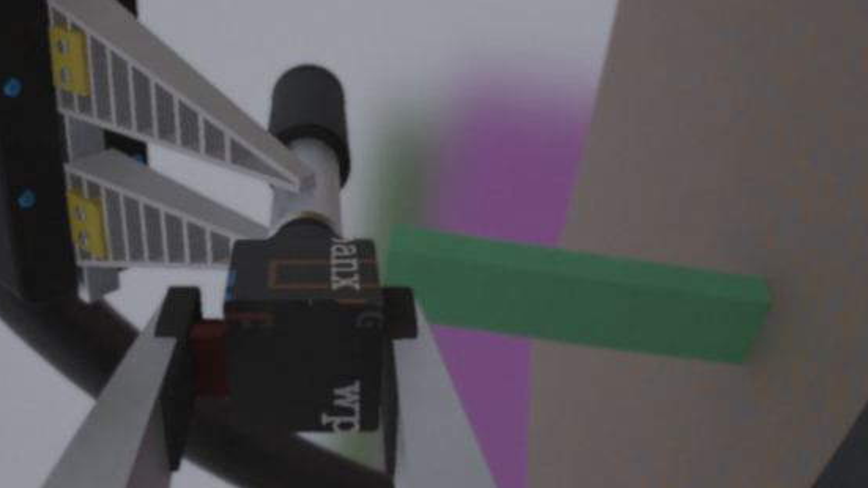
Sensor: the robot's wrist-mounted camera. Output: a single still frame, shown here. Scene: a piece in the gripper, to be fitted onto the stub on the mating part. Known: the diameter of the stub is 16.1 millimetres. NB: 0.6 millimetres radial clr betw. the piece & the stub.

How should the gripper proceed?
It's lined up and straight, so guide it straight on.
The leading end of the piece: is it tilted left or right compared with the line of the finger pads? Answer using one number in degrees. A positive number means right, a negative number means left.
-1
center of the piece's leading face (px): [305, 271]
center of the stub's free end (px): [305, 247]
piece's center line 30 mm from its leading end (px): [304, 355]
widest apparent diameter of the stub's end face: 67 px
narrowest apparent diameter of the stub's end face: 59 px
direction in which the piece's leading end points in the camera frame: [-0.03, -0.38, 0.92]
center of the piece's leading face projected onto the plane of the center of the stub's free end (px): [305, 247]
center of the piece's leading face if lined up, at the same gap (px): [305, 271]
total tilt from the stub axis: 0°
